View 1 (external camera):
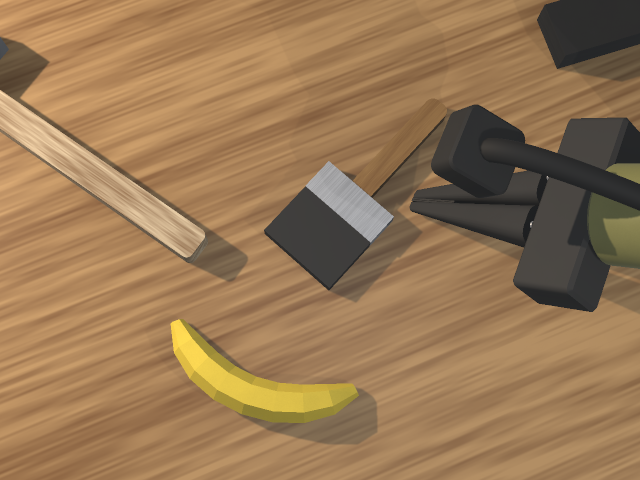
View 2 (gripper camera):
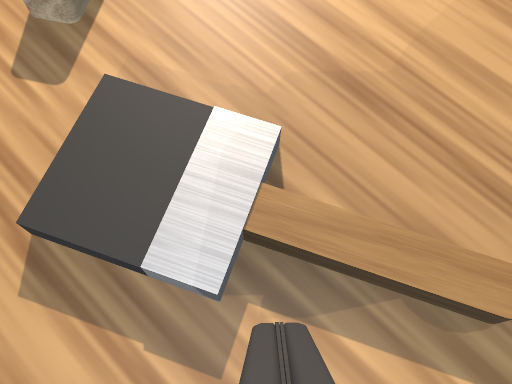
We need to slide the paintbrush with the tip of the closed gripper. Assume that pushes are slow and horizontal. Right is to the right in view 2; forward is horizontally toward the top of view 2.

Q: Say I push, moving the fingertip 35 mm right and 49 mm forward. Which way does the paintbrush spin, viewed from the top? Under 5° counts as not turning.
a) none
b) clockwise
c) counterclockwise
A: c

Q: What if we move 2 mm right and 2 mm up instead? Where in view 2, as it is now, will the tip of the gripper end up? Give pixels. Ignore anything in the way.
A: (285, 326)

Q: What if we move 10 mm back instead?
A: (279, 362)
